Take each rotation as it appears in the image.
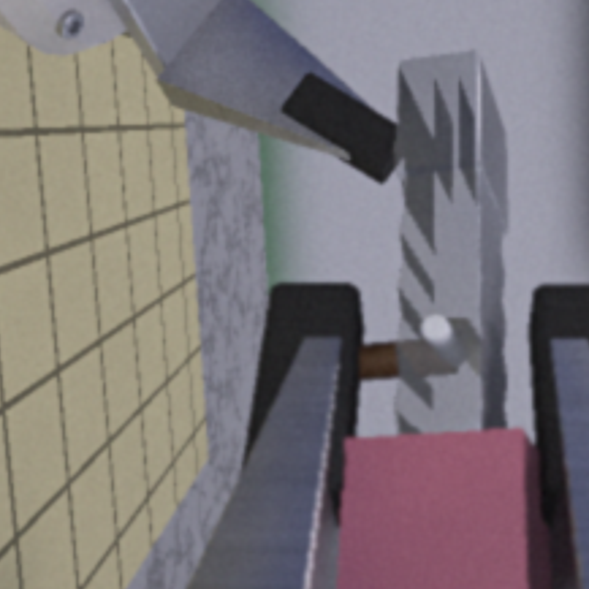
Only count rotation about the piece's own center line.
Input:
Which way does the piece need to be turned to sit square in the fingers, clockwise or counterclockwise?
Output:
Clockwise
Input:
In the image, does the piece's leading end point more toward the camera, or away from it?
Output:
Away
